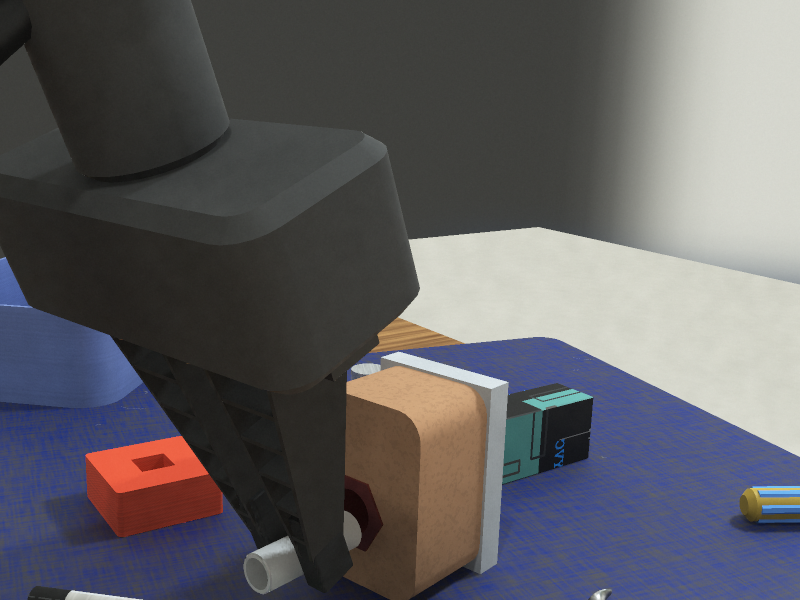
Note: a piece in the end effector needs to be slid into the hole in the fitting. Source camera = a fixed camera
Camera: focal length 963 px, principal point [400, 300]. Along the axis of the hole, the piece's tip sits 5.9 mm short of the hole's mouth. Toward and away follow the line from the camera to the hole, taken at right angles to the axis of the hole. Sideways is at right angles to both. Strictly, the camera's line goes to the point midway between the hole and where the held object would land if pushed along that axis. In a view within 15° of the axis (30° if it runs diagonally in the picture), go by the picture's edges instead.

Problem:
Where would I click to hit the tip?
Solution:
[347, 529]
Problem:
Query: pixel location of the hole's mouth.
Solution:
[350, 512]
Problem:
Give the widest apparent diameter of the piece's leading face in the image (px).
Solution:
39 px
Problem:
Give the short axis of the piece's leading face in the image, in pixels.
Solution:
25 px
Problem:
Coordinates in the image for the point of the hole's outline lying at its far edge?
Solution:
[336, 519]
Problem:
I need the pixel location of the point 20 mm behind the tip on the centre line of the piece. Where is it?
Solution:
[309, 548]
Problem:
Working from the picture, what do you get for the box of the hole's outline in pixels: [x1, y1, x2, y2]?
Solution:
[333, 488, 368, 535]
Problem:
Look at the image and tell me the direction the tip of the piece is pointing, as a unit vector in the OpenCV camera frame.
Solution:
[0.65, -0.17, 0.74]
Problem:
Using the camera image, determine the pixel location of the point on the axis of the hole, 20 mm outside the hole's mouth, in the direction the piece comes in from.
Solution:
[314, 529]
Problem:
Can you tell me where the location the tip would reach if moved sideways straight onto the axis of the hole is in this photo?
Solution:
[340, 517]
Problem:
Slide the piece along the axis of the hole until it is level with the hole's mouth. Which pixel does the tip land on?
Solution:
[357, 524]
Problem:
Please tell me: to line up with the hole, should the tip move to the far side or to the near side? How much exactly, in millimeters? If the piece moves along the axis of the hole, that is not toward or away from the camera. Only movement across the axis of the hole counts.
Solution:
Far side, 1 mm
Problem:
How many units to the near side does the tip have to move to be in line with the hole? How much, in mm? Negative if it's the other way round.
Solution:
-1
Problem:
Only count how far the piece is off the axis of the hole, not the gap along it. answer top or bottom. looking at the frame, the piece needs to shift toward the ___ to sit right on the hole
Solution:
top
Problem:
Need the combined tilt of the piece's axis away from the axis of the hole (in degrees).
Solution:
1 degree
